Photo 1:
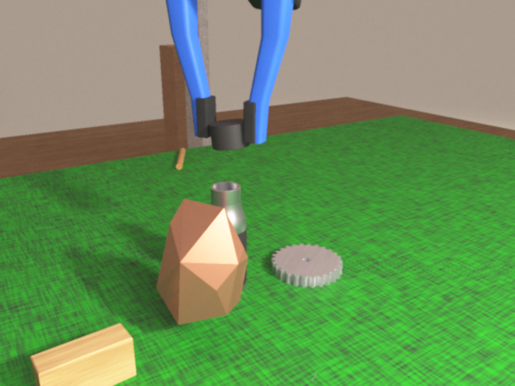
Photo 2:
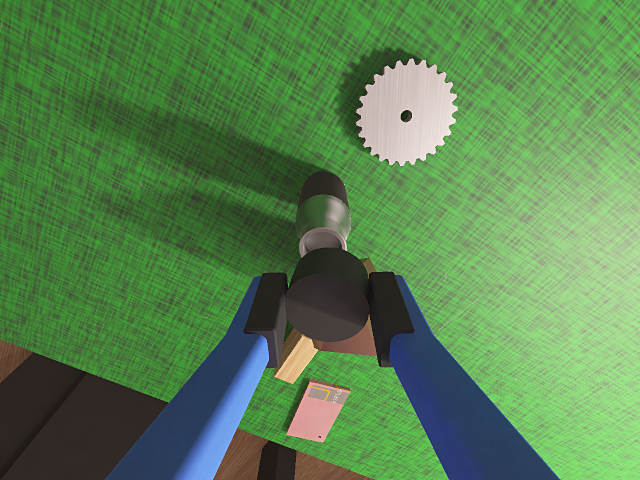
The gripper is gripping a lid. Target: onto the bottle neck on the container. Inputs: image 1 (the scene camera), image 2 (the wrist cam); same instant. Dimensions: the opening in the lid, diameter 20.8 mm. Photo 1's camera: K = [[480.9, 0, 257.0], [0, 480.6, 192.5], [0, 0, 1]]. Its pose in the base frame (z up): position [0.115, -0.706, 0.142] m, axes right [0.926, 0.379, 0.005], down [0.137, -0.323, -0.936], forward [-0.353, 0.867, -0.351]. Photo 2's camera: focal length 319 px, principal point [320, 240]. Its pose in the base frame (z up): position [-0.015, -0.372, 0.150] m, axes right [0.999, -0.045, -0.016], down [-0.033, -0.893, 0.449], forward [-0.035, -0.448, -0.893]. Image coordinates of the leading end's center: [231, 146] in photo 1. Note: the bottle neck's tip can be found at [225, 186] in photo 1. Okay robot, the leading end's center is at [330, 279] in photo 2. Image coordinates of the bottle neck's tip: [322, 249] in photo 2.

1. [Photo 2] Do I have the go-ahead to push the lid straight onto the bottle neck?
Not yet. Swing the lid's rear end 6.2° right, pivoting on its leading end. Shift the lid 3.0 mm left and 3.2 mm to the far side. Then slide it straight on.

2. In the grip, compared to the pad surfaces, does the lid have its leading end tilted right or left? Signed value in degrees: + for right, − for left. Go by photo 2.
+6.2
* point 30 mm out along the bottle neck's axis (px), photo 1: [224, 142]
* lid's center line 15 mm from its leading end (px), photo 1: [228, 123]
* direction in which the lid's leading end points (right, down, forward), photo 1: [0.10, 0.95, 0.31]
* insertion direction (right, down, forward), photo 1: [-0.01, 0.94, 0.35]
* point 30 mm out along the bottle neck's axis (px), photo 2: [321, 292]
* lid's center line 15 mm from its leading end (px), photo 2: [326, 308]
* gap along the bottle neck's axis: 27.2 mm
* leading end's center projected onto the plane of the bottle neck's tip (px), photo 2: [329, 242]
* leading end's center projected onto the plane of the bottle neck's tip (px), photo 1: [231, 185]
